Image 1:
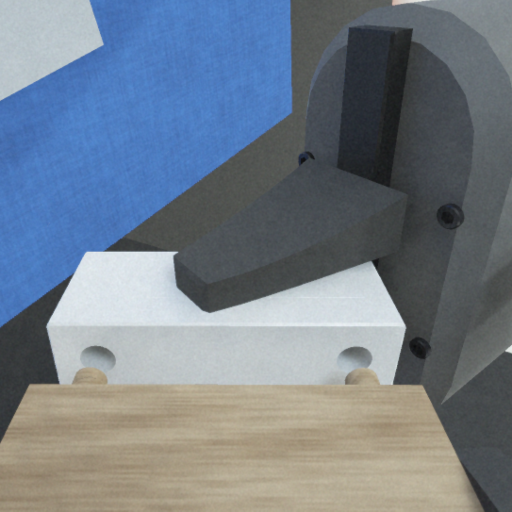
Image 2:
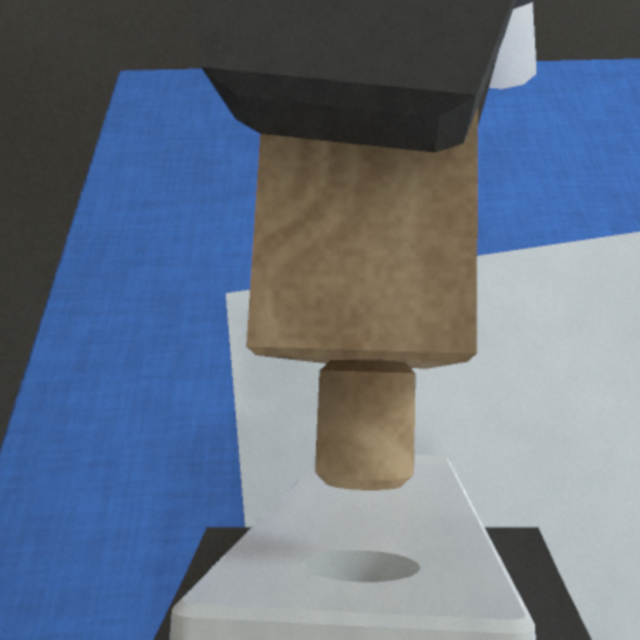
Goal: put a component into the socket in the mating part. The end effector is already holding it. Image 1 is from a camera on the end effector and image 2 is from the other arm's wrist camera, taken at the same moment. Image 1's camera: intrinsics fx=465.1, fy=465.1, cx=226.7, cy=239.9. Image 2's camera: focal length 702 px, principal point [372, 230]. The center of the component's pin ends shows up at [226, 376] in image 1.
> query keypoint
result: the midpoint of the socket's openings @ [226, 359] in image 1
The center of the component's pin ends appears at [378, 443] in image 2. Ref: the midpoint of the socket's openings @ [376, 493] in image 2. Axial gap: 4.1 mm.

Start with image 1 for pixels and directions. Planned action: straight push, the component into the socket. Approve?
Yes. It's lined up and straight, so push it straight in.

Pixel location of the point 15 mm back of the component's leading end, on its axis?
[226, 455]

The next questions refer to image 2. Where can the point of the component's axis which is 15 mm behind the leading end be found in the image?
[383, 270]

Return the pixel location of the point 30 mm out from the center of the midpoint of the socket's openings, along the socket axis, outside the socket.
[386, 155]

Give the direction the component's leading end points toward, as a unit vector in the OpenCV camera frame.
[-0.03, 0.98, -0.20]

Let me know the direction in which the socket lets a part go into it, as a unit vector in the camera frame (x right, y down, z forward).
[-0.03, 0.98, -0.20]

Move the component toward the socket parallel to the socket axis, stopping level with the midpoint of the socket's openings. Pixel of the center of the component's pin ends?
[376, 493]

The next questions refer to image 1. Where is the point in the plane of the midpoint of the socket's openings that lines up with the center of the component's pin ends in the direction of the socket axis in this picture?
[226, 359]
